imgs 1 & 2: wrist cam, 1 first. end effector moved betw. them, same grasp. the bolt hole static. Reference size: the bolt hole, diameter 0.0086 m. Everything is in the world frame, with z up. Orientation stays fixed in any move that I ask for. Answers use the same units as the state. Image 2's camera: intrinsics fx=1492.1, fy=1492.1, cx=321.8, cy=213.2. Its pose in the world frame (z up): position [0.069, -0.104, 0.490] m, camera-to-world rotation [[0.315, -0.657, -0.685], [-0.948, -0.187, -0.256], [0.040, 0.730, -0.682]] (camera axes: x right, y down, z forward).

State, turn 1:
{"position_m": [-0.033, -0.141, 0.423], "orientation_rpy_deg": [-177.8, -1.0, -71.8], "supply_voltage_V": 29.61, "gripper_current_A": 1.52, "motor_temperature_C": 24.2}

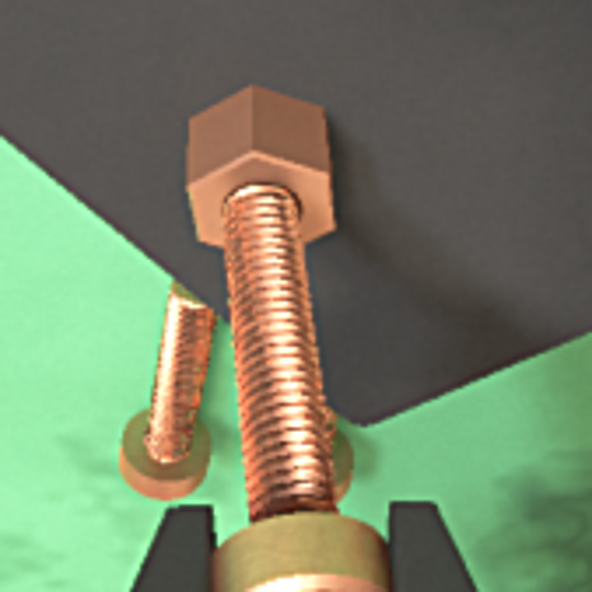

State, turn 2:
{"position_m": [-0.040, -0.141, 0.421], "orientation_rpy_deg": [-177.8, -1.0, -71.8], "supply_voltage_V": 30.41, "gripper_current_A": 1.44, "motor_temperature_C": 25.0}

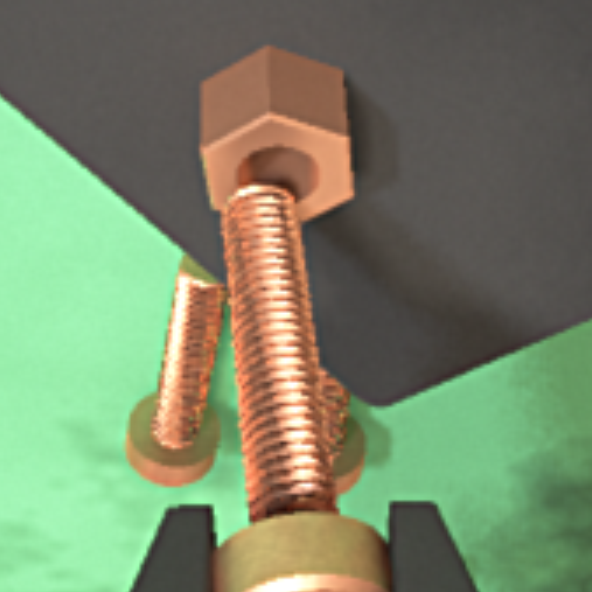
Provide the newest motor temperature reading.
25.0 C
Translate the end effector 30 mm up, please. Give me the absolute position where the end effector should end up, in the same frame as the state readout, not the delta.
[-0.040, -0.141, 0.451]
